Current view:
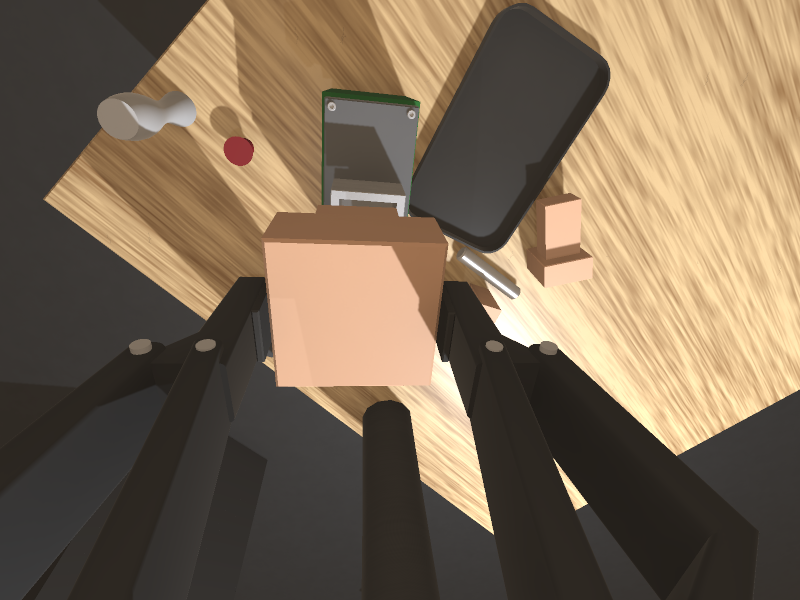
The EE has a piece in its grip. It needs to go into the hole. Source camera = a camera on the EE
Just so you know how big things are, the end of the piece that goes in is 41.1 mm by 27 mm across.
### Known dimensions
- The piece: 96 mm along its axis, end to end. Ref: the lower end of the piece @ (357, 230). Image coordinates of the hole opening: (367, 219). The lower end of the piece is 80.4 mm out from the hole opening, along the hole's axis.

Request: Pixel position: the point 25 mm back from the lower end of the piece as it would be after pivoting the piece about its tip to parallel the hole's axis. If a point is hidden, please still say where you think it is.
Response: (357, 246)
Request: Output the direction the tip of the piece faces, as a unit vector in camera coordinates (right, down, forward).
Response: [-0.09, -0.48, 0.88]
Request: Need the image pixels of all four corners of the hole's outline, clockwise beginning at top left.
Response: (339, 198), (397, 203), (393, 239), (338, 235)
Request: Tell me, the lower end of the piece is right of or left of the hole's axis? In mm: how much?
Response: 6 mm left
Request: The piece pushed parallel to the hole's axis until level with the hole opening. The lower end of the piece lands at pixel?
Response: (357, 193)
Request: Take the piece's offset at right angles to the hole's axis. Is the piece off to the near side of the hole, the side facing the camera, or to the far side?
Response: near
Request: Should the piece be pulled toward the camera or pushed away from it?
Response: pushed
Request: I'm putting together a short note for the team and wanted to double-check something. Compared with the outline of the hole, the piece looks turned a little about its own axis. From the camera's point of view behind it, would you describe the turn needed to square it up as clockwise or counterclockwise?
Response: Clockwise
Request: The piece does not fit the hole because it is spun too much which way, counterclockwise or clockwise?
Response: counterclockwise
